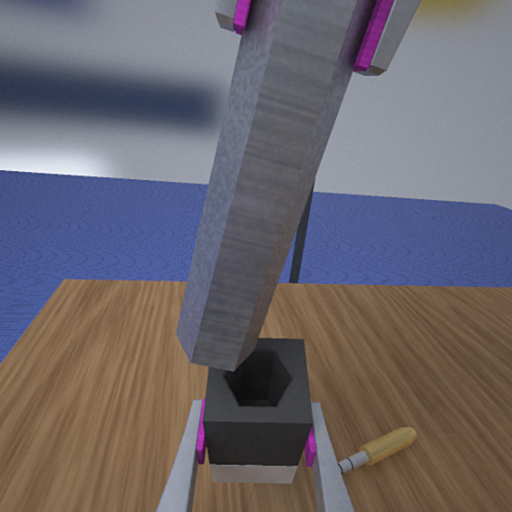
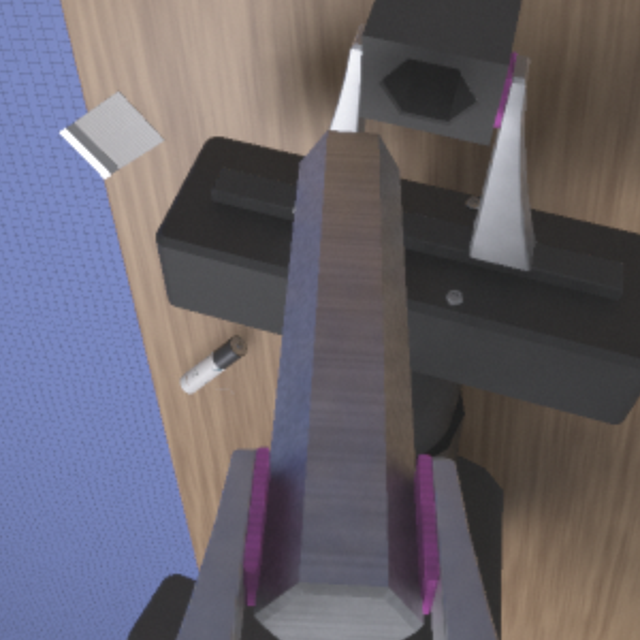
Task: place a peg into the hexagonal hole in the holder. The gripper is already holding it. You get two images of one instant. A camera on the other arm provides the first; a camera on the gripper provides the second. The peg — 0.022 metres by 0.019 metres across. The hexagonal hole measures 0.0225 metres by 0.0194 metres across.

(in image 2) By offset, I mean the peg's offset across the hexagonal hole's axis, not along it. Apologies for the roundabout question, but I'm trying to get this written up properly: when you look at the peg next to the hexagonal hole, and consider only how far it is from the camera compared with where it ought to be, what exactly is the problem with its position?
It's too far from the camera
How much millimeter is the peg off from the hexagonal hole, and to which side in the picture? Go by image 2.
12.4 mm to the left
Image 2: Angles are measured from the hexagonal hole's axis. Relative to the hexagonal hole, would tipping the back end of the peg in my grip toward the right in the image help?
No
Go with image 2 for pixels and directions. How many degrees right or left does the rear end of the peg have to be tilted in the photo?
11° left.
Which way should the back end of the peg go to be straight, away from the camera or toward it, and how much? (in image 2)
Away from the camera, 18 degrees.
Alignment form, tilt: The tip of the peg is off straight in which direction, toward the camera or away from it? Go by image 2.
The tip is off straight by 18° away from the camera.
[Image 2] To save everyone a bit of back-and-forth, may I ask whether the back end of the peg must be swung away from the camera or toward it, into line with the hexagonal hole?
Away
